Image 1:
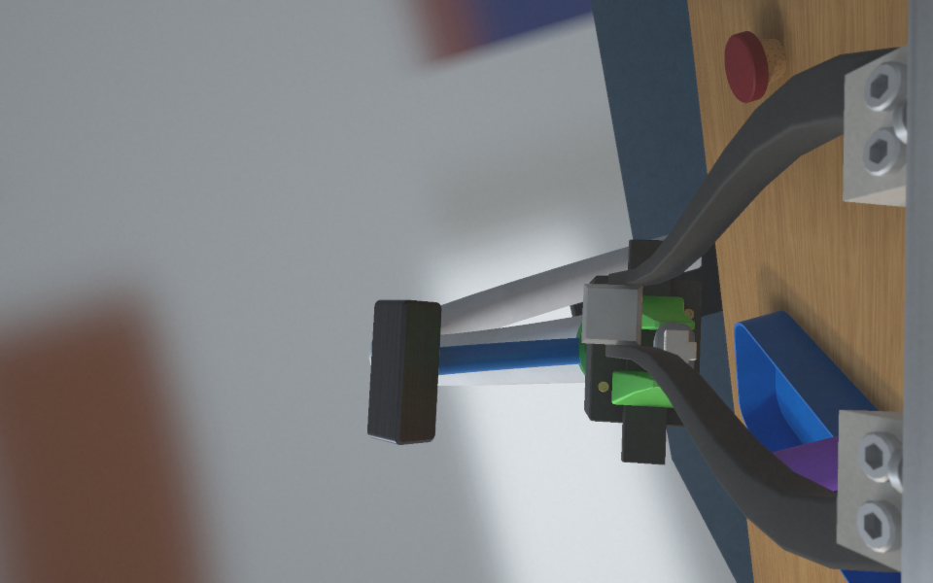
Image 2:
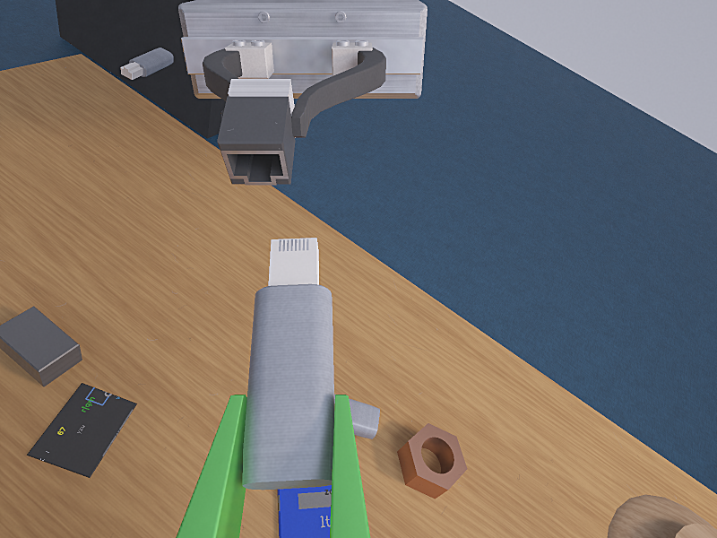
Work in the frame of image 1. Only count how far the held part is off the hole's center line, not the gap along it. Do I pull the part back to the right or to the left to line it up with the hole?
left
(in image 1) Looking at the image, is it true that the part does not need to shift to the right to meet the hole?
Yes
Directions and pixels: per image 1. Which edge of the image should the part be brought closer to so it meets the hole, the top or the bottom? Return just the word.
top
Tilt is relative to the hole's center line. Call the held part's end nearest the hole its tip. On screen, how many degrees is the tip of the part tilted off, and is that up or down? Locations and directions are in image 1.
3°, up
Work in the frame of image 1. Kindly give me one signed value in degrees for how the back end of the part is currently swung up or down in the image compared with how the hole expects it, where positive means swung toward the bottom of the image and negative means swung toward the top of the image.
+3°
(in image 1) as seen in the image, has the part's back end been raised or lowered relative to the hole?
it's been lowered.
